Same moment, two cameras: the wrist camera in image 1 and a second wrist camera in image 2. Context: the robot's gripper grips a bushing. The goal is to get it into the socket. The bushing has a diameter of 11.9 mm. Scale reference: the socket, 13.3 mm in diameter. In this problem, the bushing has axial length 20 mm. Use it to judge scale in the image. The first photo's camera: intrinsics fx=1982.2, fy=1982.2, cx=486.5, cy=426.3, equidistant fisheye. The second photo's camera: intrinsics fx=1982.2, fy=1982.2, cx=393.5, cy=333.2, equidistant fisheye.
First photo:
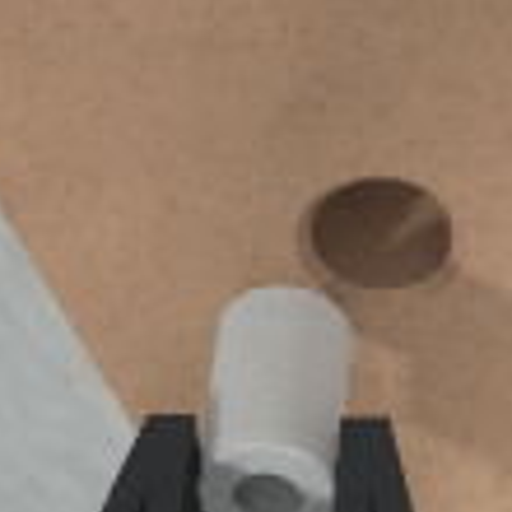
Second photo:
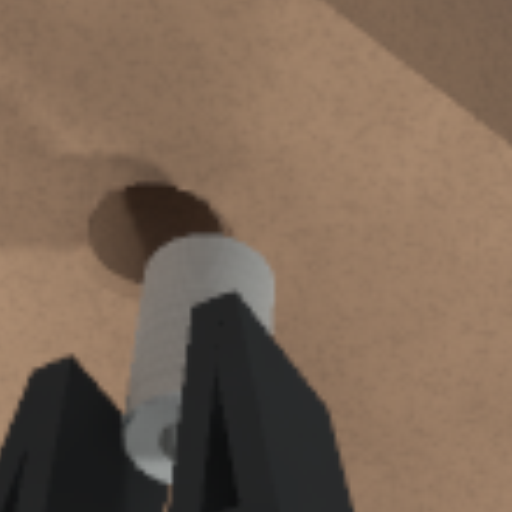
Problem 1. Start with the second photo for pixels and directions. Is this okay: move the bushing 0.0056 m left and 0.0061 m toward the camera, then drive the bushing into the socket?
Not yet. That move goes the wrong way. Move the bushing 0.0056 m left and 0.0061 m away from the camera. Then slide it straight in.
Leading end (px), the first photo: (285, 336)
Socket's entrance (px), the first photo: (381, 243)
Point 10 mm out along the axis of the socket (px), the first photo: (376, 314)
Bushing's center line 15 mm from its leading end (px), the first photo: (272, 456)
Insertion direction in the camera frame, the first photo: [0.00, -0.70, 0.72]
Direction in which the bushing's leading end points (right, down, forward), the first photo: [0.00, -0.70, 0.71]
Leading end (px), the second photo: (209, 283)
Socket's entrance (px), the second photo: (154, 244)
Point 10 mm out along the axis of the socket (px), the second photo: (144, 316)
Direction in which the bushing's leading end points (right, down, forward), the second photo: [0.01, -0.69, 0.72]
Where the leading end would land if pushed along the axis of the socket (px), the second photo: (217, 203)
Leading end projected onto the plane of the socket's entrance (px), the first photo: (294, 256)
